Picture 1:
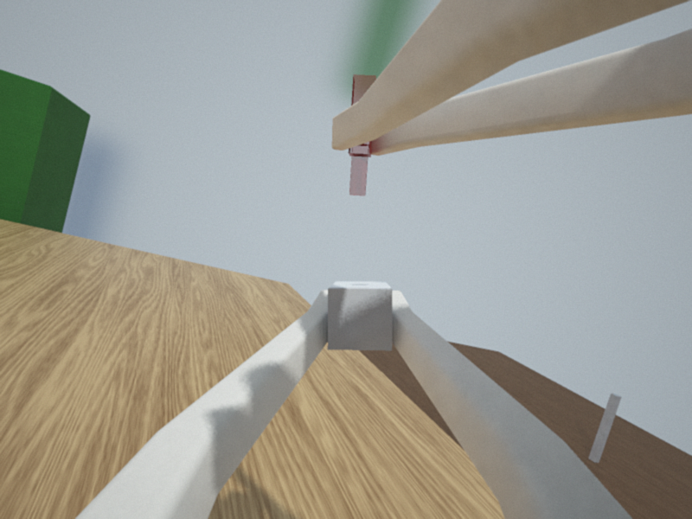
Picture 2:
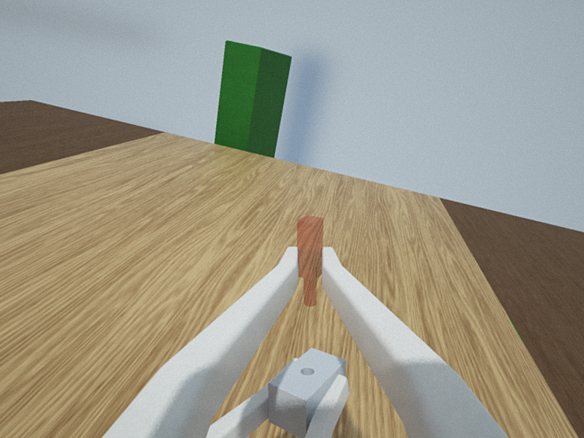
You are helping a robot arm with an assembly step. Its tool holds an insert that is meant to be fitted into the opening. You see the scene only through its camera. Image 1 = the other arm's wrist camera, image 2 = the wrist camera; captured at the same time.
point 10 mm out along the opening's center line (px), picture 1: (359, 249)
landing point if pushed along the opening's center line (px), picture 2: (310, 366)
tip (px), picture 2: (310, 303)

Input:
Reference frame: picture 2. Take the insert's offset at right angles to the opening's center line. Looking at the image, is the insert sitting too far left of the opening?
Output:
No

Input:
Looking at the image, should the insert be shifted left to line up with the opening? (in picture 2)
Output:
Yes
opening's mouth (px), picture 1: (359, 284)

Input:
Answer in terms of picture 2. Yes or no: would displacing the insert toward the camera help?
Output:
Yes

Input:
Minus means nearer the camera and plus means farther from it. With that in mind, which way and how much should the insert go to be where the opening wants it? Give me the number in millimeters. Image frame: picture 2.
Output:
-2.9 mm
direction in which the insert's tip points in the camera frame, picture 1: [-0.06, 0.99, 0.11]

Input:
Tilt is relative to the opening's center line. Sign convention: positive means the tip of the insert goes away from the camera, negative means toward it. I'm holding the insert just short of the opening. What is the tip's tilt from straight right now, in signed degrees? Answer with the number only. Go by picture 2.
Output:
6.8
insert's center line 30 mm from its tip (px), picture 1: (364, 90)
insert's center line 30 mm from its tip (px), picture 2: (310, 227)
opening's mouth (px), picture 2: (307, 371)
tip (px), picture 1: (357, 195)
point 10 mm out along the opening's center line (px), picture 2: (307, 346)
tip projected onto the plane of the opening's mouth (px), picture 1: (356, 283)
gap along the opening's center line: 26.1 mm
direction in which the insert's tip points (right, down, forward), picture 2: [0.01, 0.95, 0.30]

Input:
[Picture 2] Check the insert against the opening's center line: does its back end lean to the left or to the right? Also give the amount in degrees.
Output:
0.0°

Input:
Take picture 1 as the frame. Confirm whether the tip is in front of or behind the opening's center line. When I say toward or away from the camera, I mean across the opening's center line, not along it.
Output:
behind

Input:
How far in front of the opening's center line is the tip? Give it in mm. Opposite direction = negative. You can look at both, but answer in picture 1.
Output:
-3.0

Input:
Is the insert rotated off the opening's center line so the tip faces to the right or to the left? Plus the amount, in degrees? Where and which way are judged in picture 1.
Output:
left, 3.6°

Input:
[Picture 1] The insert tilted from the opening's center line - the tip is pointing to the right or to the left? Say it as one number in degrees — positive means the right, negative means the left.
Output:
-3.6
